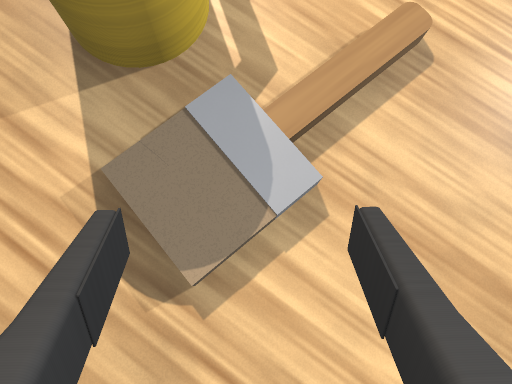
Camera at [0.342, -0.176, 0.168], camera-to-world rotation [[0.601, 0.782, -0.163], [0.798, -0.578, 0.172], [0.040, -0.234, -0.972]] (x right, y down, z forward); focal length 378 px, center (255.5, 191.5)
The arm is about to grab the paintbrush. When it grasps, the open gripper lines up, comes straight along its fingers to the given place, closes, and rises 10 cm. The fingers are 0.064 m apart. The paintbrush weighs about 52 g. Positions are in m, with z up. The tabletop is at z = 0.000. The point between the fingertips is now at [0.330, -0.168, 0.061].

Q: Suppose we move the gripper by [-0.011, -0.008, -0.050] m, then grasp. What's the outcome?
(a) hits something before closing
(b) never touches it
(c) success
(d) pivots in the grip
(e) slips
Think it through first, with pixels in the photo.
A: Open fingertips: [130, 238] and [285, 236]
Their height above the table: 0.011 m
Way in: clear.
The fingers overlap it by 0.010 m from their tips.
They meet a corner or a slope.
That's too steep for friction to hold.
Answer: e
